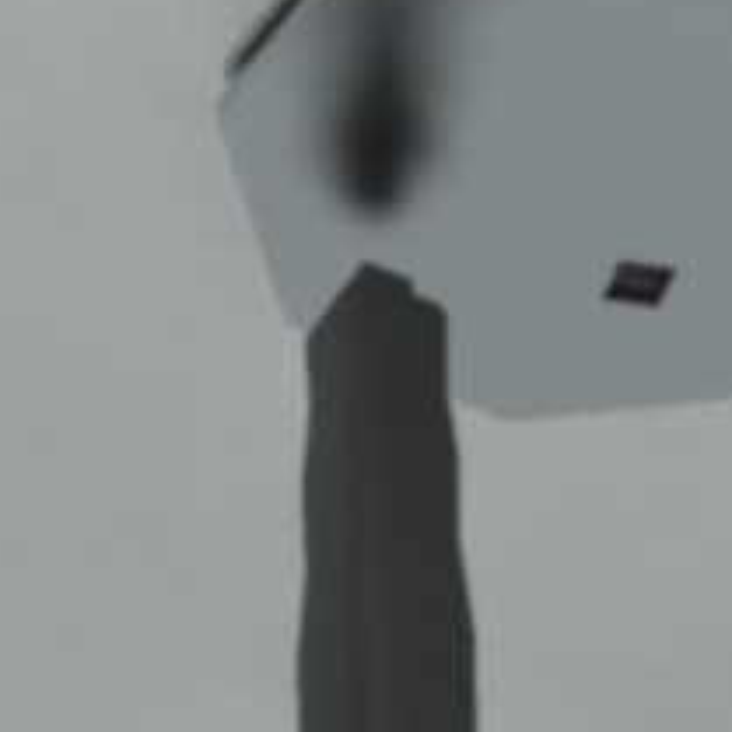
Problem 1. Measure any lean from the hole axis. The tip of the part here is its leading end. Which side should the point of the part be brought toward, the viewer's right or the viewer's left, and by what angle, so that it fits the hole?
The viewer's right, 2°
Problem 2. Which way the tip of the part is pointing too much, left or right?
It points too much to the left.
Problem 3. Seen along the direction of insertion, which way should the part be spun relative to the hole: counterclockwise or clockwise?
It should be spun counterclockwise.
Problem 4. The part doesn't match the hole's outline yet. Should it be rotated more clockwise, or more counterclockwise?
It should be rotated more counterclockwise.
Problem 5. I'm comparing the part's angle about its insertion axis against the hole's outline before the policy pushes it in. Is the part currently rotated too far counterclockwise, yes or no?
No.
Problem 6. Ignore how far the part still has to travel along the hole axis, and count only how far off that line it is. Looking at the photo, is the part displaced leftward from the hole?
Yes
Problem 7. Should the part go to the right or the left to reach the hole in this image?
The right
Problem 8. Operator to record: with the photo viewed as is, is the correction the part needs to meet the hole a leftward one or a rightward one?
Rightward
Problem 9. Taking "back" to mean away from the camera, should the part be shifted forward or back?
back
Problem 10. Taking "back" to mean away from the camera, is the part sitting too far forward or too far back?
too far forward
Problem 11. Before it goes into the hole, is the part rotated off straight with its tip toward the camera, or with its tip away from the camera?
It's rotated with its tip away from the camera.
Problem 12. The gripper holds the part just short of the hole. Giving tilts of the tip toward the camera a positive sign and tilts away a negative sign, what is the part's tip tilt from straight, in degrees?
-6°
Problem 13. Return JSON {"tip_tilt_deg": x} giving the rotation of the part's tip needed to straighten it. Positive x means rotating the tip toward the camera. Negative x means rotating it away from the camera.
{"tip_tilt_deg": 6}
